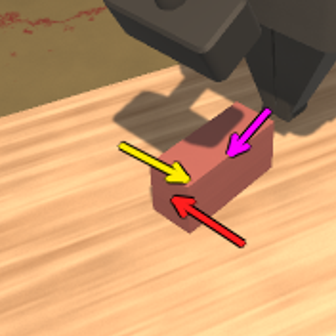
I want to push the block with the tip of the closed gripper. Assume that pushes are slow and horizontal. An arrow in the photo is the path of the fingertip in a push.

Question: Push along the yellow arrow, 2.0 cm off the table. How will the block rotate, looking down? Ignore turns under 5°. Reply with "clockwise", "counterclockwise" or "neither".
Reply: counterclockwise
